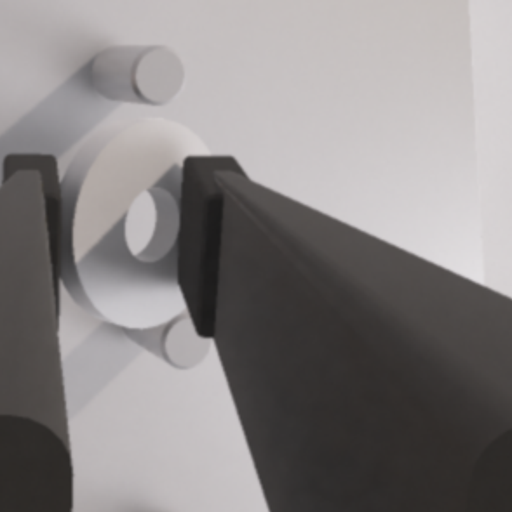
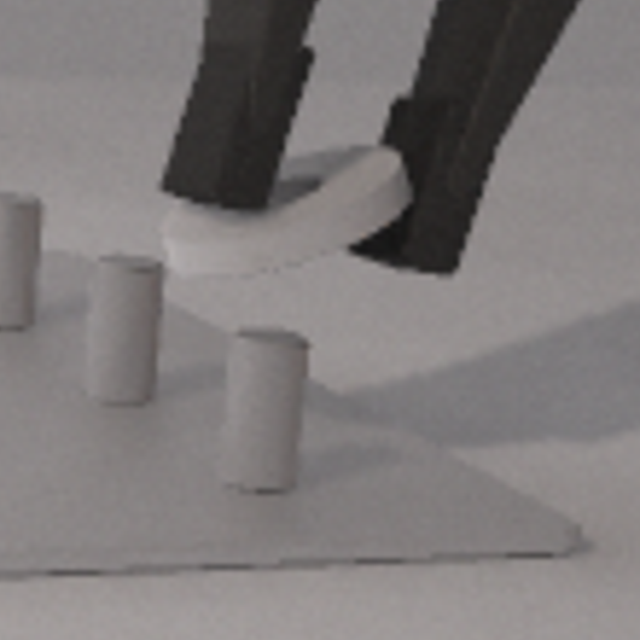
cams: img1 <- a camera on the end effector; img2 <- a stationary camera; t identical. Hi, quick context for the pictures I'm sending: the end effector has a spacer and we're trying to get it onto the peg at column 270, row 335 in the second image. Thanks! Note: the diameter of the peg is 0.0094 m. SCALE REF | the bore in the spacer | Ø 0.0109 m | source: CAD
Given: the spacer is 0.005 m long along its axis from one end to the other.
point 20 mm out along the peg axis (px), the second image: (285, 168)
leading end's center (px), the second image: (291, 229)
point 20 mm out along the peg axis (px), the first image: (219, 79)
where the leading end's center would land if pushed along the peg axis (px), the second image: (284, 298)
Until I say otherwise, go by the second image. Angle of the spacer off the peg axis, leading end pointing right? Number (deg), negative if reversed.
21
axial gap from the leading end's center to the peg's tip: 8.6 mm
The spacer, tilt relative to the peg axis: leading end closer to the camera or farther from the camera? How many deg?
farther, 7°
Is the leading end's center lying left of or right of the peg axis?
right
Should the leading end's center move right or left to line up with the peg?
left
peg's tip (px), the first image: (160, 75)
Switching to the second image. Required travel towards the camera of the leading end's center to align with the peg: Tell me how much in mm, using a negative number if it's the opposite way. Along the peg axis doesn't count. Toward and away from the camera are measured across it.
22.5
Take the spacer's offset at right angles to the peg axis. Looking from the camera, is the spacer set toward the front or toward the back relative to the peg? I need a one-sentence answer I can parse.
It is set toward the back.
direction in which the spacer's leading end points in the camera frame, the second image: [0.33, 0.90, 0.30]
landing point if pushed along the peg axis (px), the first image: (108, 212)
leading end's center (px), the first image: (129, 220)
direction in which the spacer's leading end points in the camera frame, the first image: [-0.61, -0.13, 0.78]
